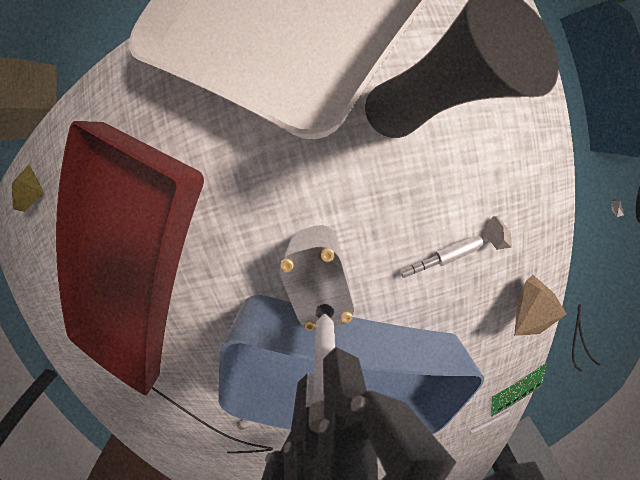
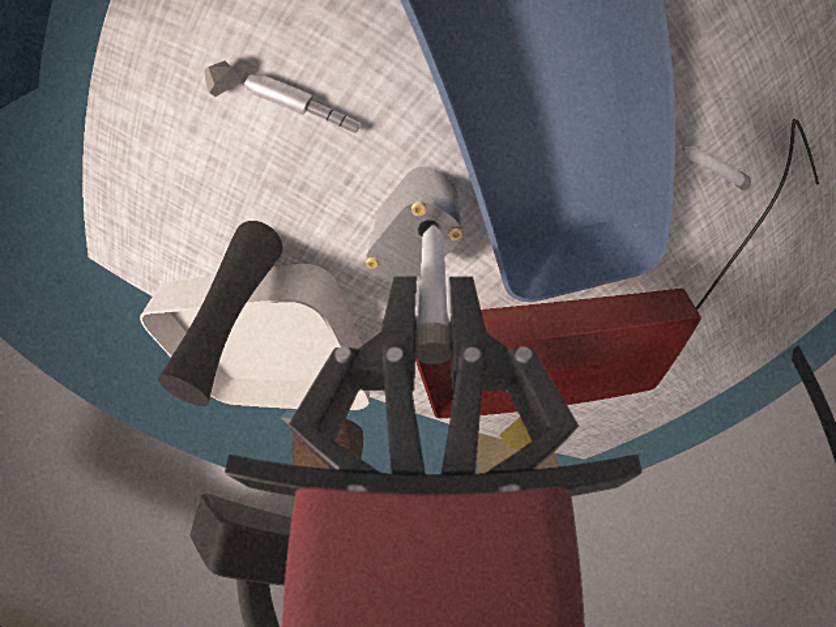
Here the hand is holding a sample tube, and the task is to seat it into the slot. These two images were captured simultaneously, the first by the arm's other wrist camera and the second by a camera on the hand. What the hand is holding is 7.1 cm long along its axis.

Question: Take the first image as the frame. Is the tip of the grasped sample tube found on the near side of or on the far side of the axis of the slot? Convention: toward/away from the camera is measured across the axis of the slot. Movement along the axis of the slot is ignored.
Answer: Far side

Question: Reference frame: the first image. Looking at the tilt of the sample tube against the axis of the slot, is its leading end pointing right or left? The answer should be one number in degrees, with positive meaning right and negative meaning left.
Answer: 0

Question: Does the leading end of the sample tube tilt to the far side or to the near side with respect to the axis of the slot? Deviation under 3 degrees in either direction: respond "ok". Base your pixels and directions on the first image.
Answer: ok
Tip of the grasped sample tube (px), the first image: [324, 315]
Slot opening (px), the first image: [324, 312]
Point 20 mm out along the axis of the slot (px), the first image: [324, 334]
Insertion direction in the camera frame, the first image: [-0.03, -0.29, 0.96]
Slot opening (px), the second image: [429, 229]
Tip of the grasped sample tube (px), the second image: [433, 227]
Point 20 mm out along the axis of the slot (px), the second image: [428, 255]
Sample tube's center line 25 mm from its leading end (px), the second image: [433, 260]
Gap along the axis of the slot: 0.2 mm
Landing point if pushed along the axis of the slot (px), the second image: [433, 227]
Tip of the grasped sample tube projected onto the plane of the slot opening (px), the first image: [324, 315]

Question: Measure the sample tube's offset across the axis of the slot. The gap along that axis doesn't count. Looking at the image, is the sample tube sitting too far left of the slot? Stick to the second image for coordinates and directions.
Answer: No

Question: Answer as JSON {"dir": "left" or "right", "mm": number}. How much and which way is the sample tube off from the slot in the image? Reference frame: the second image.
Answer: {"dir": "right", "mm": 1.9}
